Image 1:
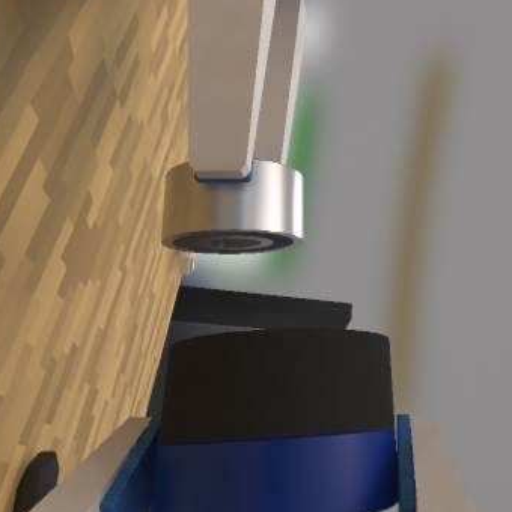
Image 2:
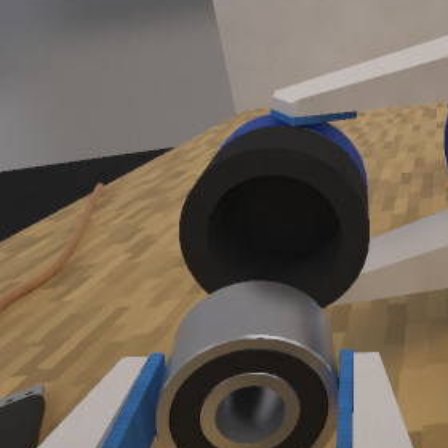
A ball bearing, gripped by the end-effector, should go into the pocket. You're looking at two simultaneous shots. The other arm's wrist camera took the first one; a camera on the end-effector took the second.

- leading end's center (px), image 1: (235, 243)
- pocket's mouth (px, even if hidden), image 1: (283, 346)
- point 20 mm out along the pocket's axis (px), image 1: (285, 252)
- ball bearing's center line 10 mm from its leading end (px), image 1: (236, 200)
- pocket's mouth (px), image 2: (274, 237)
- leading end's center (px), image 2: (254, 350)
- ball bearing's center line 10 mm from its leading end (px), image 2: (252, 391)
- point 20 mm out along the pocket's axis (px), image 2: (259, 289)
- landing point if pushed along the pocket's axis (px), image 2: (272, 281)
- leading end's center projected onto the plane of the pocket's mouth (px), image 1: (227, 349)

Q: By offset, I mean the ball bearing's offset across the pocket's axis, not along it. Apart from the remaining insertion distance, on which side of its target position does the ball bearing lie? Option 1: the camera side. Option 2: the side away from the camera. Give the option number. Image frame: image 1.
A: 2

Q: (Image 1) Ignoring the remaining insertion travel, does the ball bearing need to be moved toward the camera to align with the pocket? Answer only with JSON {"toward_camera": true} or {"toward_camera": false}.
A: {"toward_camera": true}

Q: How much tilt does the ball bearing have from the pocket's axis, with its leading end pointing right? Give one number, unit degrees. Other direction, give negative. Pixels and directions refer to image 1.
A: 2

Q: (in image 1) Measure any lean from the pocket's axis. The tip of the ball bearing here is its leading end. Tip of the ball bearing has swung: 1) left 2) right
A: 2

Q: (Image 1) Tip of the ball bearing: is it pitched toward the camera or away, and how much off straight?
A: Away, 8°

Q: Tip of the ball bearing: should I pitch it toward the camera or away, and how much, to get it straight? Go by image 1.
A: Toward, 8°
